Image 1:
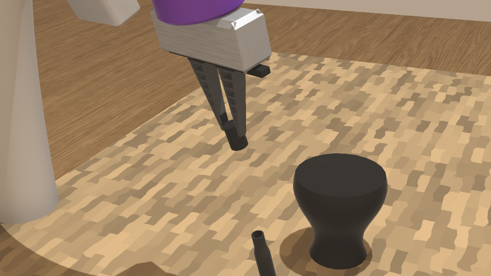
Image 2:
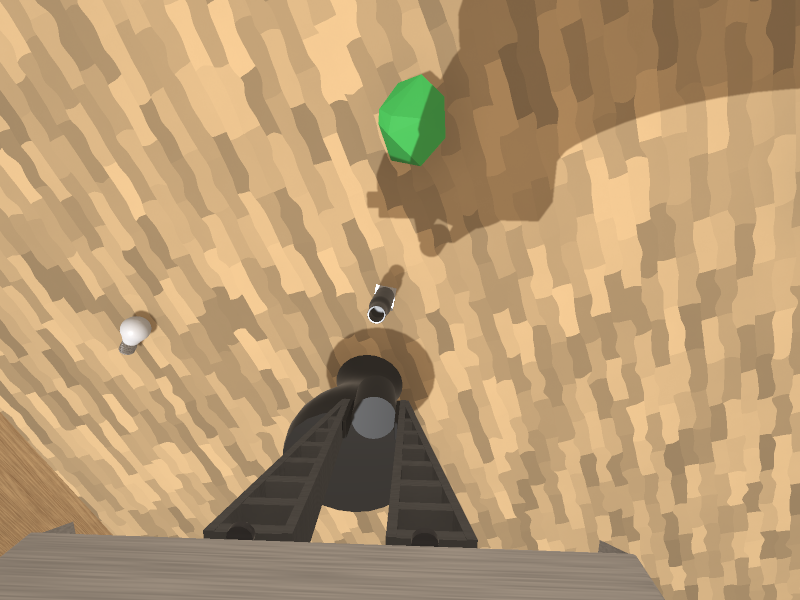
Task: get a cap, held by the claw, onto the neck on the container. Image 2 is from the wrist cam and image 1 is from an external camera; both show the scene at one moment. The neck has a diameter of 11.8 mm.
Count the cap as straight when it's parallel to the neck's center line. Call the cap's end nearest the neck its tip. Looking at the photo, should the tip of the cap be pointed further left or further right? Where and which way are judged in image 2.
It should be pointed further right.
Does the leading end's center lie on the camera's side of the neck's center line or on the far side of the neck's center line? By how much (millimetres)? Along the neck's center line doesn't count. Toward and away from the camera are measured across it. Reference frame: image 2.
Far side, 8.0 mm
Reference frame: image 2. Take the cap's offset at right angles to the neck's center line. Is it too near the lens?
No
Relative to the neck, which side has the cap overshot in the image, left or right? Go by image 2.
Right
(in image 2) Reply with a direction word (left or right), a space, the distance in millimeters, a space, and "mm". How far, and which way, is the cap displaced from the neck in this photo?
right 12.4 mm
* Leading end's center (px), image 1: [239, 145]
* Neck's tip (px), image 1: [257, 234]
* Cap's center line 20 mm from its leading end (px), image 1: [232, 126]
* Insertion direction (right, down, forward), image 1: [0.20, 0.83, 0.52]
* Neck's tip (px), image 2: [376, 314]
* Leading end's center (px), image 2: [376, 393]
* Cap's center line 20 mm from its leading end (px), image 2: [374, 414]
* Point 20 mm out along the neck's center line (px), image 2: [372, 322]
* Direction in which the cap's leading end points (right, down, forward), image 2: [-0.04, -0.15, 0.99]
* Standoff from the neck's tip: 88.7 mm
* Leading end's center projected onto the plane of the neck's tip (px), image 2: [390, 332]
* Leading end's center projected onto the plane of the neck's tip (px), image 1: [259, 223]
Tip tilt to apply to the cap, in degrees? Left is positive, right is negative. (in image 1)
+5°
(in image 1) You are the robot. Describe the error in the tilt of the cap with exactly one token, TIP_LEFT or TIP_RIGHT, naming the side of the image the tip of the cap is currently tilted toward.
TIP_RIGHT
